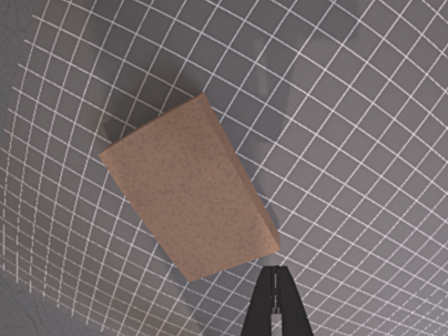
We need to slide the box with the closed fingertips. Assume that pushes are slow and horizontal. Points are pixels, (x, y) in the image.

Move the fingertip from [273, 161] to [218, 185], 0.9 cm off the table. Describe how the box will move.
It slides along with almost no turn.
